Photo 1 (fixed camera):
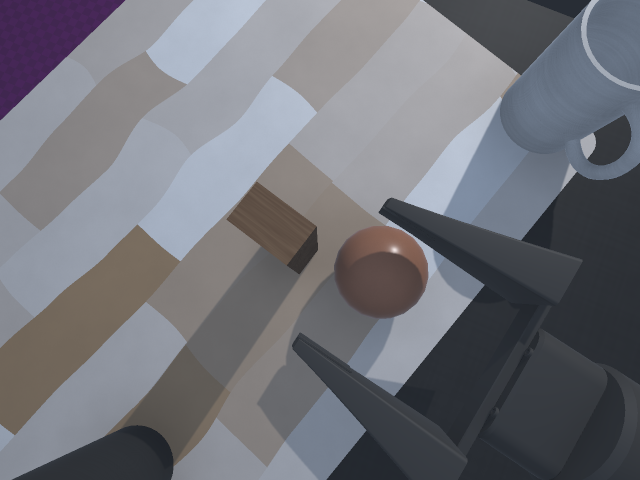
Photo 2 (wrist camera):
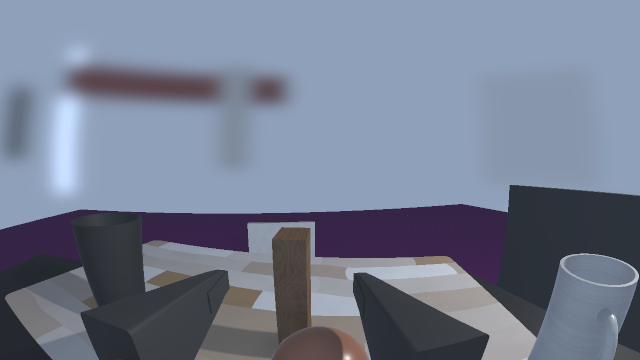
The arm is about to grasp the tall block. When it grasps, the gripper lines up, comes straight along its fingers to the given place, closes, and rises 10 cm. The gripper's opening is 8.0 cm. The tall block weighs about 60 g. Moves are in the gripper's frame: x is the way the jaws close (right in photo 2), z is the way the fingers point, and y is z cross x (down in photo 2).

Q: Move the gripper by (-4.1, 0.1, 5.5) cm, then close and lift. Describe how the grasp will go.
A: A finger hits the tall block on the way in.

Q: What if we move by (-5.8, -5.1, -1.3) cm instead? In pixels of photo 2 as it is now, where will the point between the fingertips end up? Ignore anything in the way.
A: (188, 205)

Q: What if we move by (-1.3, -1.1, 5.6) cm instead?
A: (279, 242)

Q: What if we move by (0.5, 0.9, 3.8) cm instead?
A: (300, 272)

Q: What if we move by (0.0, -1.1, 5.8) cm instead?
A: (295, 241)

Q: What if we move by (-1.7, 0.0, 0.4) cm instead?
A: (263, 279)

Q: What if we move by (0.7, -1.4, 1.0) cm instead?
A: (300, 256)

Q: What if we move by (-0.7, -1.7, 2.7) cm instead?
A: (282, 245)

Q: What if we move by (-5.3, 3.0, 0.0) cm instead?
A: (216, 315)
